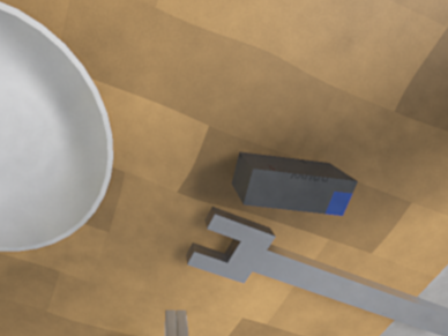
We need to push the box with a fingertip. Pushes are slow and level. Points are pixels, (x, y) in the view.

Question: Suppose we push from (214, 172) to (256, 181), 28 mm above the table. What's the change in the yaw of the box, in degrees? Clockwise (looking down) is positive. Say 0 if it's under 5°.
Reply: 0

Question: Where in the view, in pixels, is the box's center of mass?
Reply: (289, 182)
